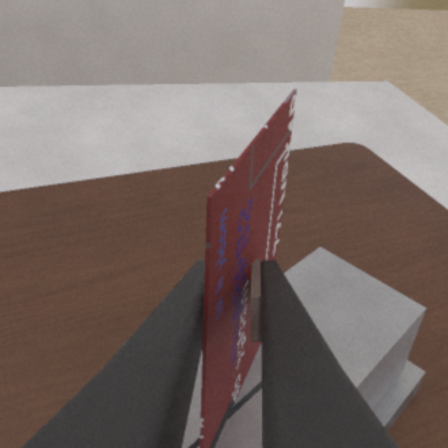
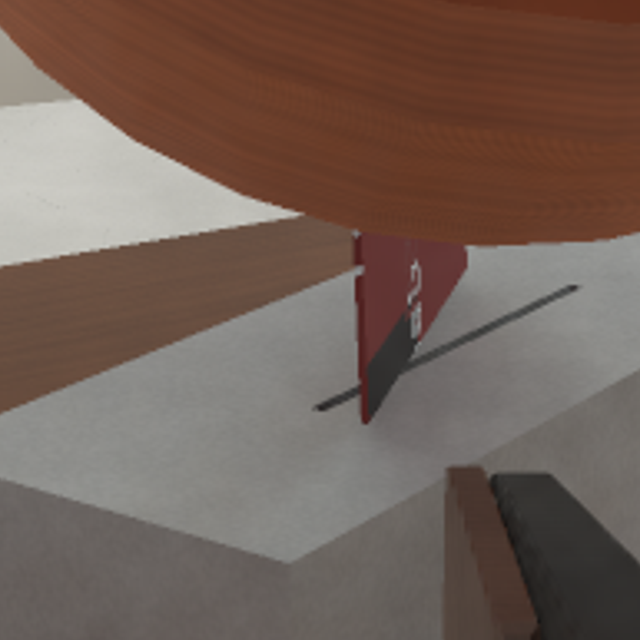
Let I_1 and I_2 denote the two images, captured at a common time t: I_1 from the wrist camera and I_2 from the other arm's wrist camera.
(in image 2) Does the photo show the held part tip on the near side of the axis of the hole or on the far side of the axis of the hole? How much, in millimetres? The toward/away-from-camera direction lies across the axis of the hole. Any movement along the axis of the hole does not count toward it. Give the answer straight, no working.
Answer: 1.3 mm to the near side
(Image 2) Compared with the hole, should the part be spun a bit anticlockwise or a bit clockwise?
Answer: clockwise
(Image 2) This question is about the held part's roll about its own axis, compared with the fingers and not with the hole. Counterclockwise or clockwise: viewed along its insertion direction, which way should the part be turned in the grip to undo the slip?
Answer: It should be turned counterclockwise in the grip.
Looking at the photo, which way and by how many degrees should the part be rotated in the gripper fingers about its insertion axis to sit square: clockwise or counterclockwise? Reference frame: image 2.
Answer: counterclockwise, 19°
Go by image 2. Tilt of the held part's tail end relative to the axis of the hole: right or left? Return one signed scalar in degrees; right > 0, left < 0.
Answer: -2
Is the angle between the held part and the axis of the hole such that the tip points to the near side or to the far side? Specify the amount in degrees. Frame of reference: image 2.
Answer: 1 degree to the far side
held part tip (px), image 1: (238, 391)
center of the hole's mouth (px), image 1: (253, 392)
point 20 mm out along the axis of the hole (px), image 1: (260, 345)
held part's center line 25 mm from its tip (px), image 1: (243, 332)
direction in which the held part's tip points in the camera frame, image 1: [-0.08, 0.85, 0.53]
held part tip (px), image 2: (419, 339)
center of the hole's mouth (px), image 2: (457, 343)
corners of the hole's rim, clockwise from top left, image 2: (313, 406), (568, 285), (581, 288), (327, 410)
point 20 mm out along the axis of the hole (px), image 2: (457, 175)
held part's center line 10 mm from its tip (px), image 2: (415, 256)
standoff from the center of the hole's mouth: 0.8 mm
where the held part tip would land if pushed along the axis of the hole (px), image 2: (419, 346)
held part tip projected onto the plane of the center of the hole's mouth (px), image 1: (237, 393)
